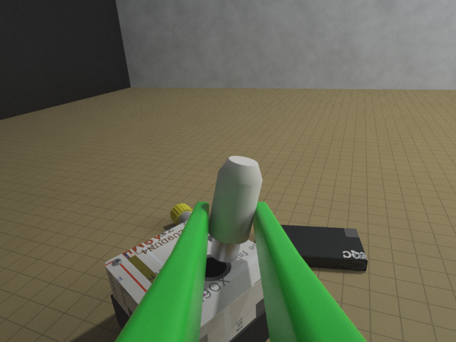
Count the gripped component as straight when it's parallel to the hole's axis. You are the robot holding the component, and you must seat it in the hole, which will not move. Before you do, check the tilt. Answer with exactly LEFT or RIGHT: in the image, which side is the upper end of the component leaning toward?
RIGHT
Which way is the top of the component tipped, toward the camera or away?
away
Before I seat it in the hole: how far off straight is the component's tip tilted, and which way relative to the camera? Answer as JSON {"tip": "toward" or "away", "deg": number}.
{"tip": "toward", "deg": 3.7}
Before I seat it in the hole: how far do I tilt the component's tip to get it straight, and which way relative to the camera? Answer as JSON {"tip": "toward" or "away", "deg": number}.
{"tip": "away", "deg": 3.7}
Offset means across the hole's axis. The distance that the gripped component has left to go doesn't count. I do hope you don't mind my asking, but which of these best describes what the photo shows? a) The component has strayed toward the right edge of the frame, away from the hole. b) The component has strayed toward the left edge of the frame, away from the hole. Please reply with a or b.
a
